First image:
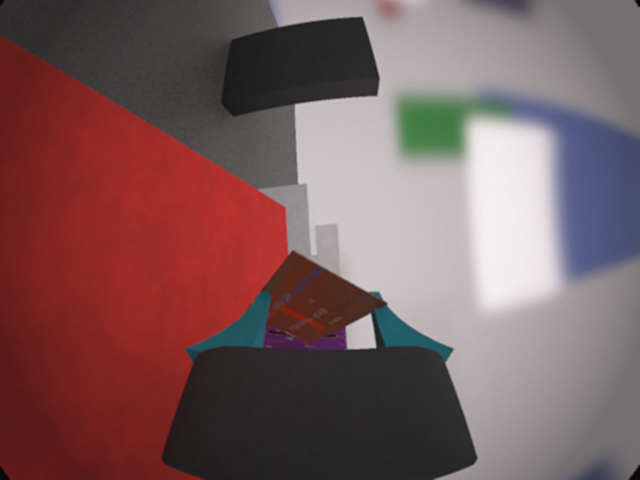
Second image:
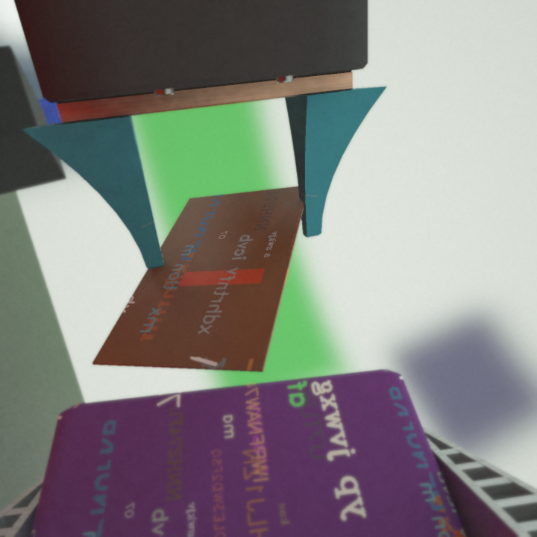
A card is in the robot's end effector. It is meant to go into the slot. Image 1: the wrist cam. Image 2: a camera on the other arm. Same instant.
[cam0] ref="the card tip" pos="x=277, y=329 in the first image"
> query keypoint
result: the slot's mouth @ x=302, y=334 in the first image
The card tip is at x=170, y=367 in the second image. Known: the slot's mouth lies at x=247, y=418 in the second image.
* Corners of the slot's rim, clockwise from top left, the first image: x=267, y=330, x=335, y=334, x=335, y=337, x=267, y=332
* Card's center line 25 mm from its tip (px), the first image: x=290, y=319
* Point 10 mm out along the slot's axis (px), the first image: x=303, y=330
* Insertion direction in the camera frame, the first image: [-0.17, 0.62, 0.77]
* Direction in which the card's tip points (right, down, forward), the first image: [-0.49, 0.56, 0.67]
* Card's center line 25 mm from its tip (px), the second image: x=200, y=300
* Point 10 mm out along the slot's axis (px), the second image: x=244, y=383
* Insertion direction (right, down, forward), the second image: [0.13, 0.71, -0.69]
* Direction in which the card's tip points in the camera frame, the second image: [-0.21, 0.69, -0.69]
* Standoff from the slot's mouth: 16.1 mm
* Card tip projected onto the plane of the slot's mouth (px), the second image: x=168, y=424
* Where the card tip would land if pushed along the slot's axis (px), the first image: x=277, y=334

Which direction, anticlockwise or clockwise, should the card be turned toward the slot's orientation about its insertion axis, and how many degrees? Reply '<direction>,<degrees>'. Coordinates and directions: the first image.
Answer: anticlockwise,16

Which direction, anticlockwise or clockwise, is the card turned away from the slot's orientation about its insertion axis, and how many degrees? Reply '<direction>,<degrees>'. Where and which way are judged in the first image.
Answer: clockwise,16

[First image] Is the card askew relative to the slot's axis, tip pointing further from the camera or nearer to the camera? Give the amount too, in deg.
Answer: 4° nearer

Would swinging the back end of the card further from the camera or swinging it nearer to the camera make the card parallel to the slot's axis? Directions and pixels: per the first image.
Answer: Nearer

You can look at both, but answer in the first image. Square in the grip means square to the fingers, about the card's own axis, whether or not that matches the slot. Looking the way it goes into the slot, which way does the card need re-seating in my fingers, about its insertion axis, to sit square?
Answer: Counterclockwise

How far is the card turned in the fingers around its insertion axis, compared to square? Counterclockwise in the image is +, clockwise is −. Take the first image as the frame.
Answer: -16°

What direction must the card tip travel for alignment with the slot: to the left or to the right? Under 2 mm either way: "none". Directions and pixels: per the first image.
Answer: Right

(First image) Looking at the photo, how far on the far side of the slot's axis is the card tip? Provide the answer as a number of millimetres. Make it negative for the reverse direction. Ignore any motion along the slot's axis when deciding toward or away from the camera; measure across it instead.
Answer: -5.0

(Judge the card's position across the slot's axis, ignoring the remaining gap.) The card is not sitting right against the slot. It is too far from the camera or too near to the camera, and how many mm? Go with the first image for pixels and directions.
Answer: Too near to the camera, by 5.0 mm.

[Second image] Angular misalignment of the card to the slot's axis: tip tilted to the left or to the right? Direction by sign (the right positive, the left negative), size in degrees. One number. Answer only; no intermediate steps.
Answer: -19

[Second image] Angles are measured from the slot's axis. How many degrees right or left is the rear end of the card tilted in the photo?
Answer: 19° right.
